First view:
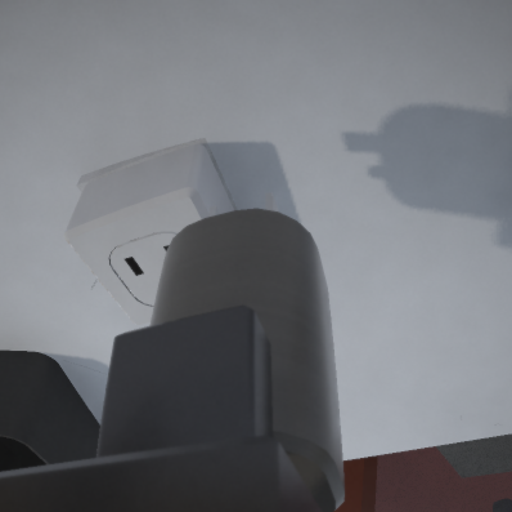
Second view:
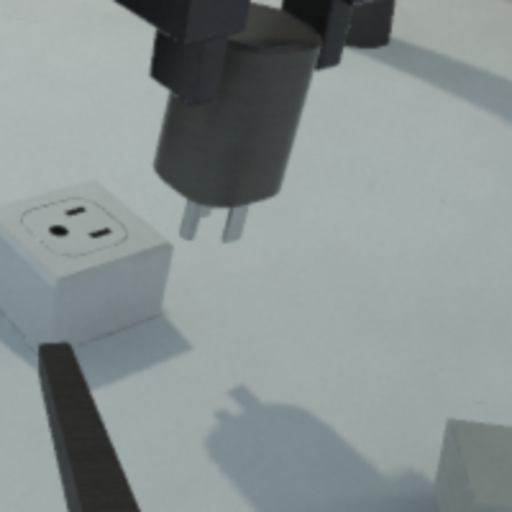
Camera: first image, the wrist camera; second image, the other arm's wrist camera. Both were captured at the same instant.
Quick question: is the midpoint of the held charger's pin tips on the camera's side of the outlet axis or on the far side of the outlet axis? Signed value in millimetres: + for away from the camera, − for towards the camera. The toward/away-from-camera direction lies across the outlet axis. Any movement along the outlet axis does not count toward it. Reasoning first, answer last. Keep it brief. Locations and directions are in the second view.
The second view: tip at [202, 232], outlet at [74, 226]
The first view: tip at [251, 226], outlet at [161, 272]
Let g be the gap along the axis, d the offset away from the second view's camera, and s the offset to the right in the second view
s ≈ 36.8 mm
In the second view it looks 4.3 mm out along the axis: 0.83 g + 0.55 d - 0.04 s = 4.3
In the first view it looks 18.1 mm across the axis (right is positive): -0.98 d + 0.2 s = 18.1
Solving: g = 14.2 mm, d = -11.0 mm
=> -11.0
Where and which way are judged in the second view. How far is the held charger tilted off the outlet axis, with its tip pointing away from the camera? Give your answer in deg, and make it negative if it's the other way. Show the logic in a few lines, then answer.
If it were straight, the held charger would be seen about 57° from end-on
It's seen about 59° from end-on
Its tail end leans 59 - 57 = 2° away from the camera, so its tip points towards the camera
=> -2
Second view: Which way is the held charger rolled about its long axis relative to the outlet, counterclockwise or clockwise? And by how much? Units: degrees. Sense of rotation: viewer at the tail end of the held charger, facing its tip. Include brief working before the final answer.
Across its tip, its midline runs from [185, 219] to [218, 246]
Matched to the outlet, that would run from [185, 219] to [219, 246]
So it's rolled about 1° clockwise
=> Clockwise, 1°
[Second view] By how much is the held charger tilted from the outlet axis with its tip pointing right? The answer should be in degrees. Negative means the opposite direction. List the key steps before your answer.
Tip at [202, 232]
50 mm back along its center line: [241, 75]
If it were straight, that would be at [236, 76]
The difference has a component of 5.9 px right
At about 3.83 px/mm, that's 5.9 / 3.83 = 1.5 mm
Its tail end leans asin(1.5 / 50) = 2° that way, so its tip points left
=> -2
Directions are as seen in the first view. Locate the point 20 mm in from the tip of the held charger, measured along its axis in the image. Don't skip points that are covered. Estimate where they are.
[249, 284]
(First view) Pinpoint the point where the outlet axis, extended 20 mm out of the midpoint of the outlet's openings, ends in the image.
[152, 323]
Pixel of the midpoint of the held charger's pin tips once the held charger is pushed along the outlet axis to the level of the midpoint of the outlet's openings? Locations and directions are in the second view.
[193, 273]
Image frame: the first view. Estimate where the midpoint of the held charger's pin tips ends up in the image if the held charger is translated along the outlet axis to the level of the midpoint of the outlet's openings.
[252, 193]
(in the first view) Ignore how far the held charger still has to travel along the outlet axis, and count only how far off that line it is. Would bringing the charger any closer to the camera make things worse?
Yes
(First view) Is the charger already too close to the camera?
Yes
